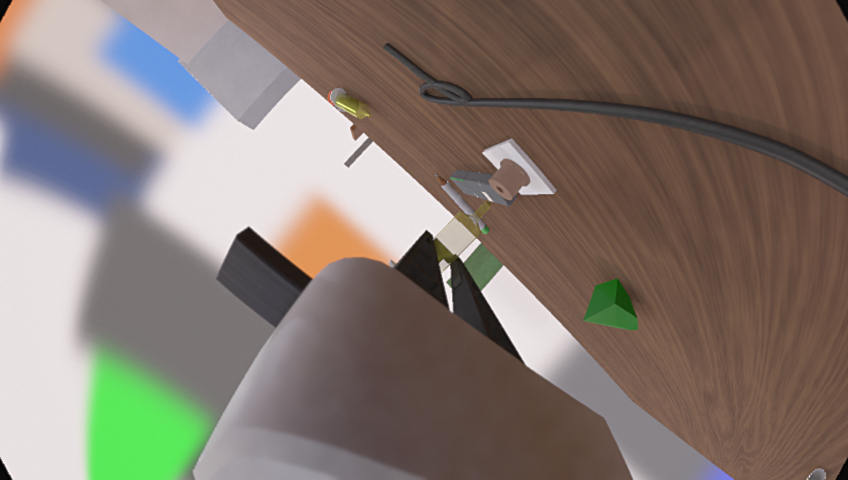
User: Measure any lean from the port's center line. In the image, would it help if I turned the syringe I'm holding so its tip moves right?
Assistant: No
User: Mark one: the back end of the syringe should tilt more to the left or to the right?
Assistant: right
